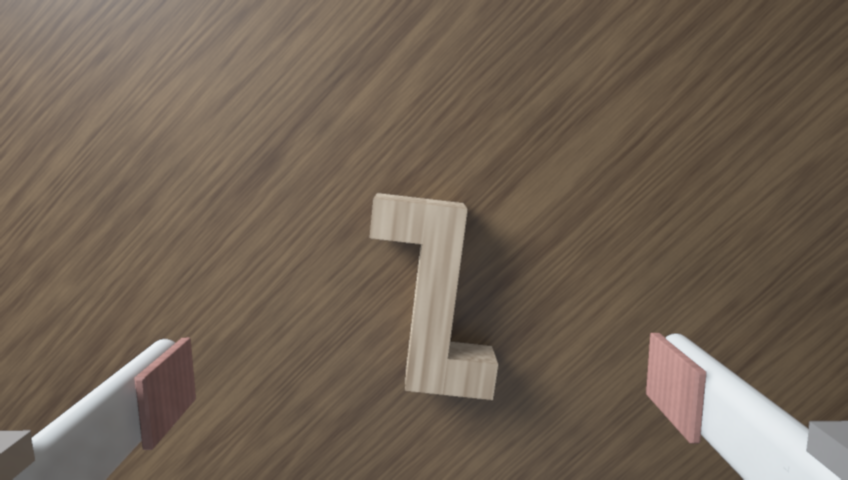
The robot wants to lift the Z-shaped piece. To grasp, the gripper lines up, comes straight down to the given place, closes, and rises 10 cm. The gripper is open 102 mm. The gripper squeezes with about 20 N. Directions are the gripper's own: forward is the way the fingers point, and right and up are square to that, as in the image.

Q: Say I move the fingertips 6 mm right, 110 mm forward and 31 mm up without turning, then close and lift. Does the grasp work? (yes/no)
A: no

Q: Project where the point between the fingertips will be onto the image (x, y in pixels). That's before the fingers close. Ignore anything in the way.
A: [434, 185]

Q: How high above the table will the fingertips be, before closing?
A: 4 mm

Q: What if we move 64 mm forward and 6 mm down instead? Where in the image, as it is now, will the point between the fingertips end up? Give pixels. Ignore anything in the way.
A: [421, 306]

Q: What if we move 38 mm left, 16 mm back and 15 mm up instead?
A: [221, 327]

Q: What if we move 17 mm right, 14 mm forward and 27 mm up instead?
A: [491, 236]

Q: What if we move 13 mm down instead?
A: [422, 418]
